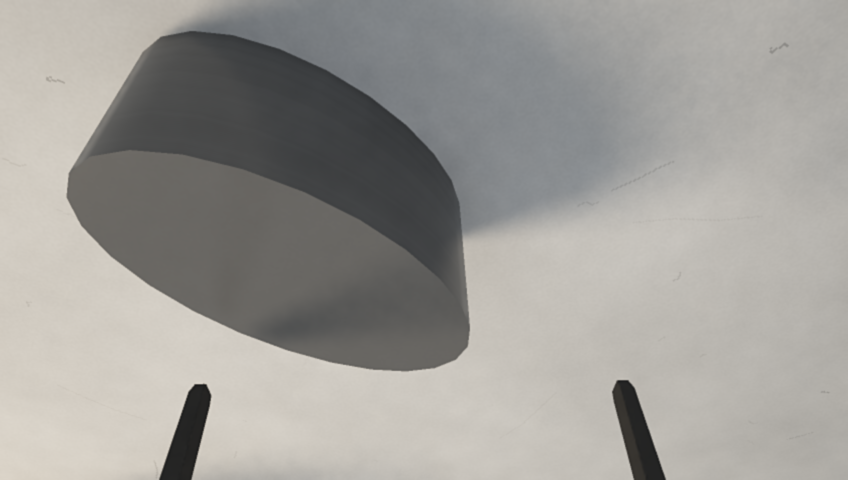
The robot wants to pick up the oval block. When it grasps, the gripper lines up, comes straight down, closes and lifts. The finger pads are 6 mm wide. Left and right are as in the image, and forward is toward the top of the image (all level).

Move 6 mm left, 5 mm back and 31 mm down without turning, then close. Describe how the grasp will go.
It slips out as the fingers close.

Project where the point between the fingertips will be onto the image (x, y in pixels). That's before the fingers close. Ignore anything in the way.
(385, 280)
